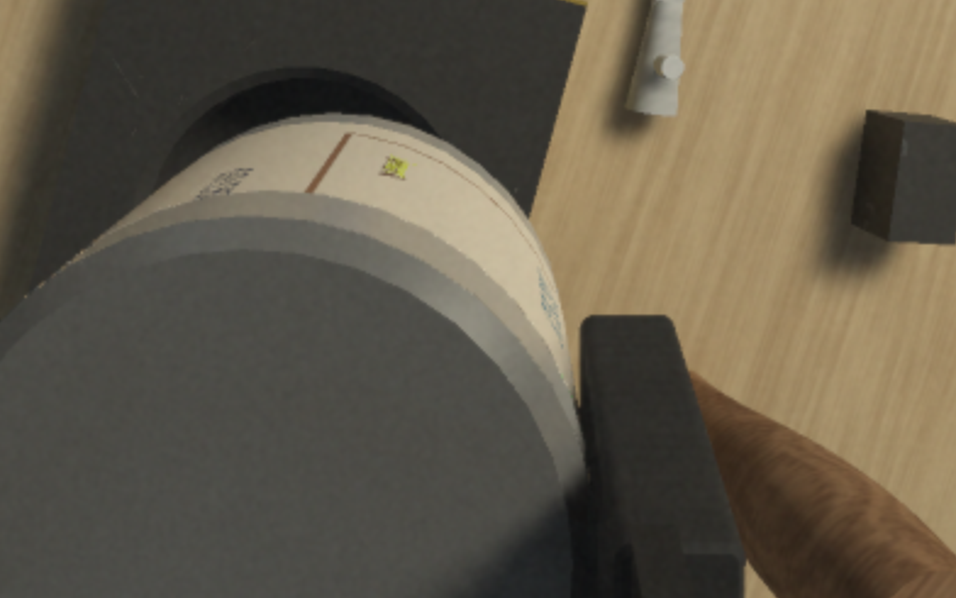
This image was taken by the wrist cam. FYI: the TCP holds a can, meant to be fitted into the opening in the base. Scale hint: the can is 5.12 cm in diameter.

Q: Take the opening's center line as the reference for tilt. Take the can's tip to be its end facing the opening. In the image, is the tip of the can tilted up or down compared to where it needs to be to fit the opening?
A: up
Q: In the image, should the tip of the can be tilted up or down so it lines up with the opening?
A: down
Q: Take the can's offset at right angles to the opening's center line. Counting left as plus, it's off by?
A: -14.8 mm
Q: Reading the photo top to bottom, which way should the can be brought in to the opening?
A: Toward the bottom
